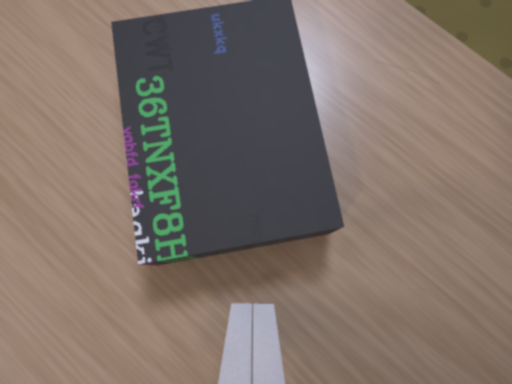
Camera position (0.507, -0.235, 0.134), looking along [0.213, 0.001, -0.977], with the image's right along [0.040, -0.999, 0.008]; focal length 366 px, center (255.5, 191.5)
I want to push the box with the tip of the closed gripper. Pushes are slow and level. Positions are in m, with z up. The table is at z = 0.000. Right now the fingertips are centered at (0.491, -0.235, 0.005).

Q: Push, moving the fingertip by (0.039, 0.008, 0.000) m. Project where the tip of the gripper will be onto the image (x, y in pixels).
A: (234, 204)

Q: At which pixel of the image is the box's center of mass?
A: (223, 131)

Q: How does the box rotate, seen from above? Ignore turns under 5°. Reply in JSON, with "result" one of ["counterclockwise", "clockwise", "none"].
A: {"result": "none"}

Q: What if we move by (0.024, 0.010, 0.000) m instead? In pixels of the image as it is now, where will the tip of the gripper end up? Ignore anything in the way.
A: (226, 246)

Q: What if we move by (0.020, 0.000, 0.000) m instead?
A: (254, 259)

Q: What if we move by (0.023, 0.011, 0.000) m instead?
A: (222, 249)

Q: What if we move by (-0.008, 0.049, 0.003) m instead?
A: (98, 340)
